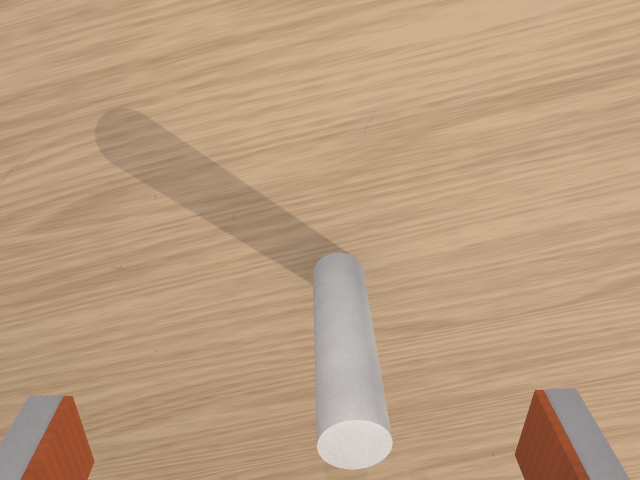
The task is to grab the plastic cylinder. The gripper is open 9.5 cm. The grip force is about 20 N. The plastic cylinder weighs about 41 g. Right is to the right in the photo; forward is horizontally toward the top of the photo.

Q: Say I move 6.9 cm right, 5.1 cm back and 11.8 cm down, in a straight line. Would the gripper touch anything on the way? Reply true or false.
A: true

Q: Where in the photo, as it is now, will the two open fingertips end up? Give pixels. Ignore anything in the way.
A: (353, 289) and (556, 288)

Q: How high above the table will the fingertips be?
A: 1.2 cm
